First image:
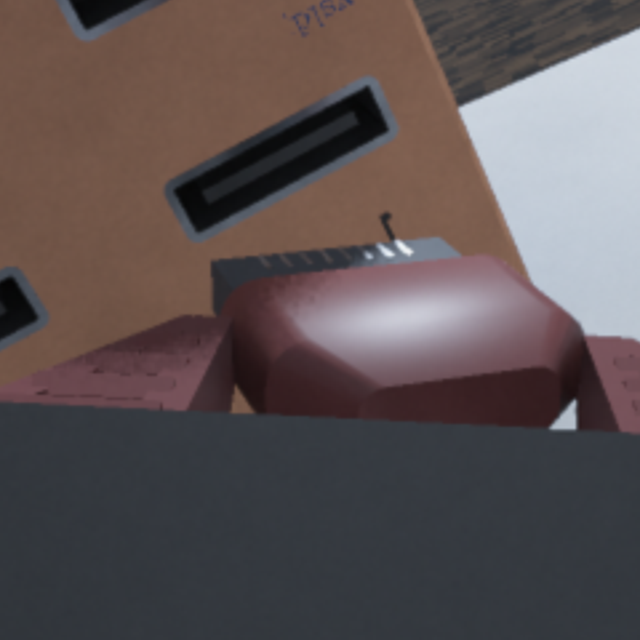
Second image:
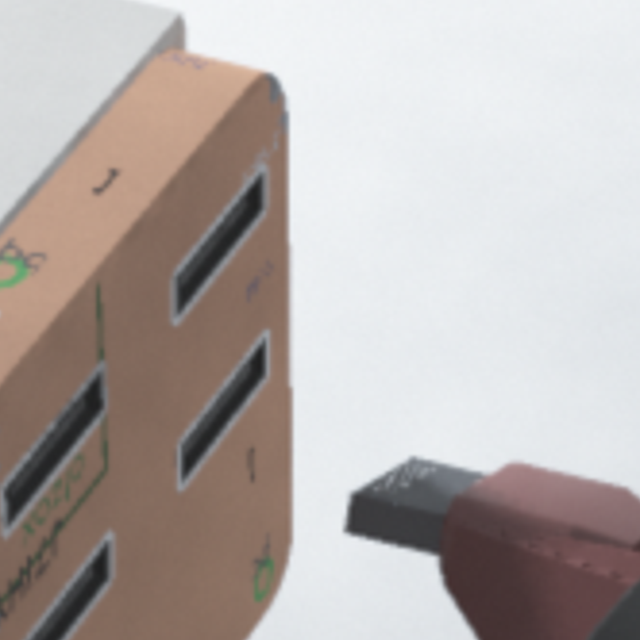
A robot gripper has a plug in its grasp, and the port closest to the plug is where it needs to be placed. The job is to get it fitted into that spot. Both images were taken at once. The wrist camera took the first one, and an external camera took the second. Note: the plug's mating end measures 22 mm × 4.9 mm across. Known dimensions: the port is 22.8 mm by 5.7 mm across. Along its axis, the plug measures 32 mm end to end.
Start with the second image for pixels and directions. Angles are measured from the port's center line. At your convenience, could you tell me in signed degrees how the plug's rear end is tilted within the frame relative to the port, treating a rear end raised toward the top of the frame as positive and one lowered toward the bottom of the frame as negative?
+1.9°
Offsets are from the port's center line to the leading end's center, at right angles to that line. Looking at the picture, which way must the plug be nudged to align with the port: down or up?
Up
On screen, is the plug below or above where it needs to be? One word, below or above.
below
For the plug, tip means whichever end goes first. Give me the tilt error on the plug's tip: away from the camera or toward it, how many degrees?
Toward the camera, 2.4°
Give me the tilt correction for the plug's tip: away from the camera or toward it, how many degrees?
Away from the camera, 2.4°
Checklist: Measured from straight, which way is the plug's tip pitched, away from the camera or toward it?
The tip is pitched 2.4° toward the camera.
